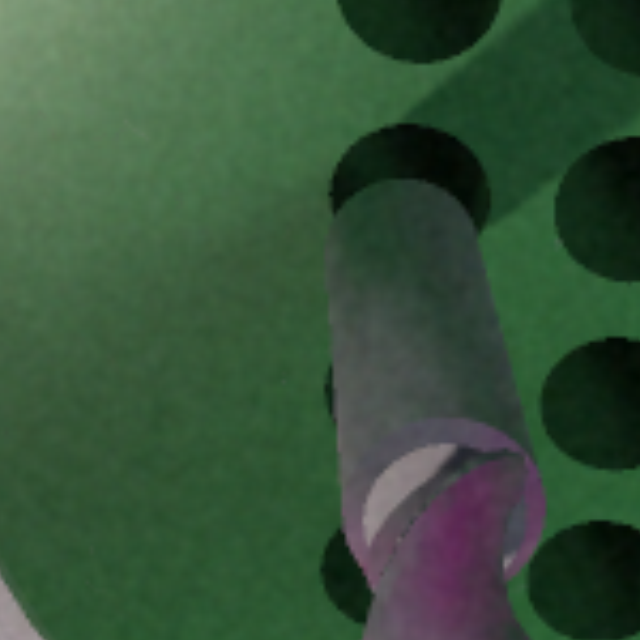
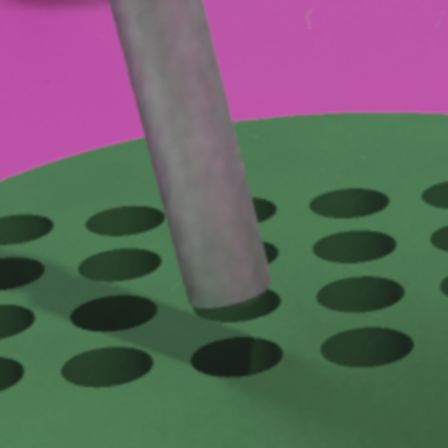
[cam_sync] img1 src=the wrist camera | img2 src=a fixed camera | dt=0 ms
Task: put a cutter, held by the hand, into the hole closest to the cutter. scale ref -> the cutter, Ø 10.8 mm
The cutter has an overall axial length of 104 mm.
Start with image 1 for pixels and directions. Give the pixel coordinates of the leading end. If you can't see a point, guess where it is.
(400, 247)
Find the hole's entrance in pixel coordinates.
(410, 198)
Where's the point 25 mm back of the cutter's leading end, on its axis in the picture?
(421, 372)
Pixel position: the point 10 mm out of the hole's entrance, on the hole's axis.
(403, 259)
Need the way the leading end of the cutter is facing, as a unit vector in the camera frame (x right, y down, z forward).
[-0.09, -0.36, 0.93]
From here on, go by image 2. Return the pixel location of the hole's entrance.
(236, 356)
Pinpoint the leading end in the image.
(232, 299)
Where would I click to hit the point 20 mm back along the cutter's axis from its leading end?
(193, 146)
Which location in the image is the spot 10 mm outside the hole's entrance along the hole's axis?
(230, 284)
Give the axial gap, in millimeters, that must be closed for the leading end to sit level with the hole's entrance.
8 mm
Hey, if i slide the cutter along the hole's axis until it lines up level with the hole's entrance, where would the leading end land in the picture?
(237, 357)
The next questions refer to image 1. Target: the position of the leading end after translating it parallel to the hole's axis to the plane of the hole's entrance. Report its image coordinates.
(406, 199)
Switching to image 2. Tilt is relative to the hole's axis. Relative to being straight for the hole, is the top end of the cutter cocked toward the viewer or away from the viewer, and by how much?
Away from the viewer, 6°
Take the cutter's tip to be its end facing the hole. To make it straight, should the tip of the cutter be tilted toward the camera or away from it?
The tip should be tilted 6° away from the camera.
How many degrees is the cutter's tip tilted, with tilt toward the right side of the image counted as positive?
9°
